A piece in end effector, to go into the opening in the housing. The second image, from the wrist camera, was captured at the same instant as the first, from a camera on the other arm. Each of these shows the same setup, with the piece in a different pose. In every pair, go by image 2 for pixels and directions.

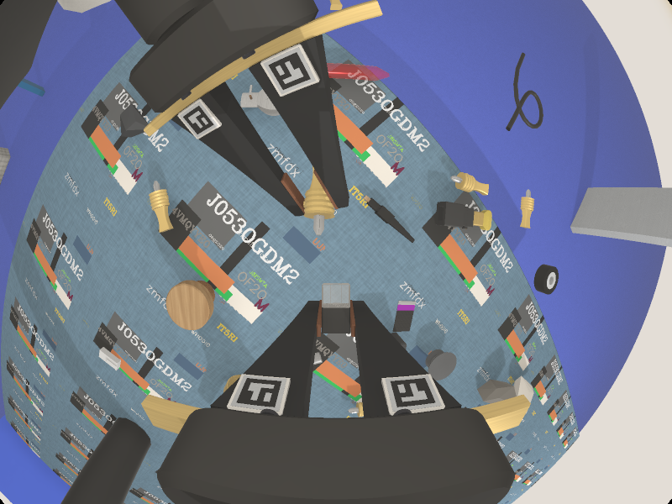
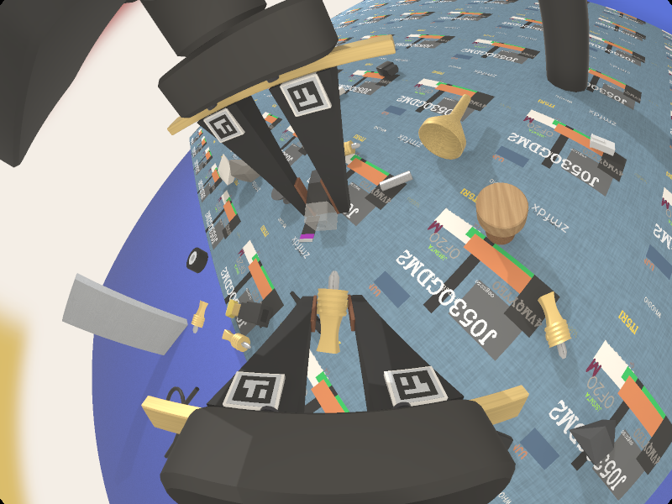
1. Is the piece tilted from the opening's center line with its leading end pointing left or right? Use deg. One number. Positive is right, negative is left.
1
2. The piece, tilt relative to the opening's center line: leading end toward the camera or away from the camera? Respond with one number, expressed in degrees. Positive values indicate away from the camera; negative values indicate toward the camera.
-2
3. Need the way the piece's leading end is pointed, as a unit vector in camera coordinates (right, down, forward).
[0.08, -0.97, 0.21]

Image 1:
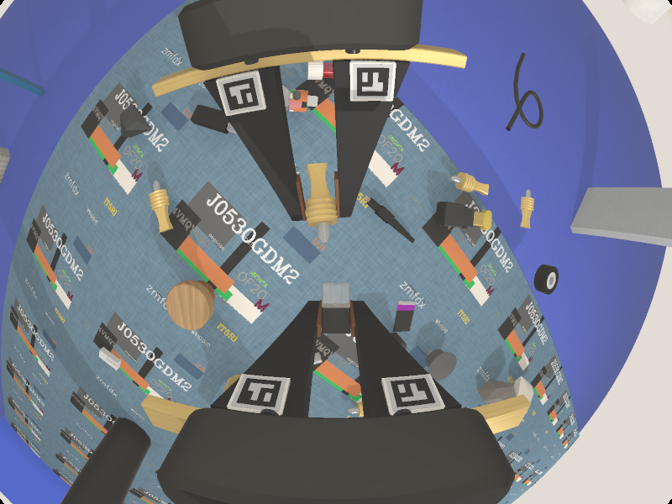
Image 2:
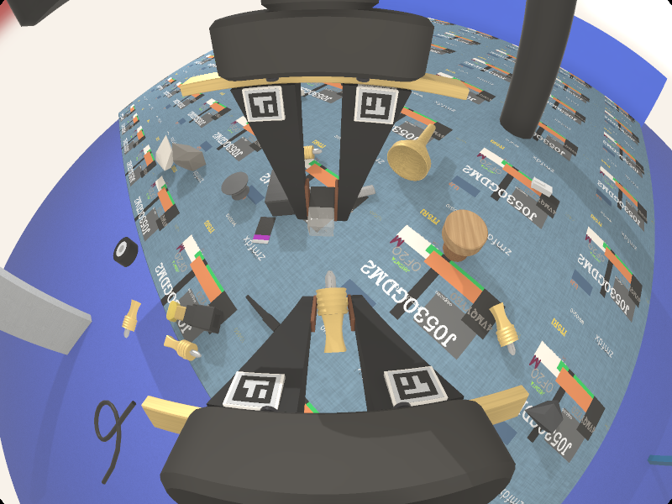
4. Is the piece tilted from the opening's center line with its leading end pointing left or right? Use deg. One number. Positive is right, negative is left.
-6
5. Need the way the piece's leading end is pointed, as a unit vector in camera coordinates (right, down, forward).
[-0.07, -0.96, 0.27]

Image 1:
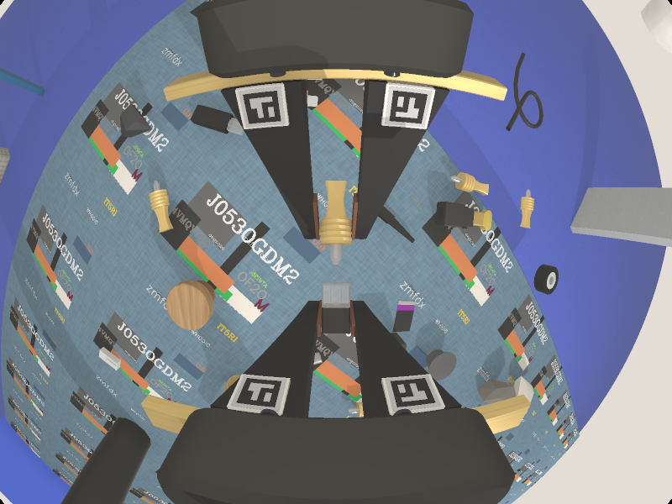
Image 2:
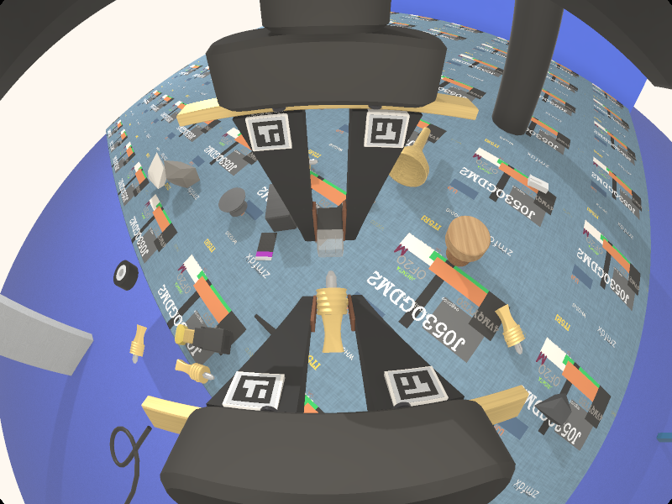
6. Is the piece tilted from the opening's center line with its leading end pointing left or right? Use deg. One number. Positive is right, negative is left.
0
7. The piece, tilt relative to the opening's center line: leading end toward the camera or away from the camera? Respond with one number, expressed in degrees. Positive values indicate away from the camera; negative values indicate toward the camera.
0
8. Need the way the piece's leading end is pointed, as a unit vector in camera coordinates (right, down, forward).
[-0.03, -0.96, 0.28]
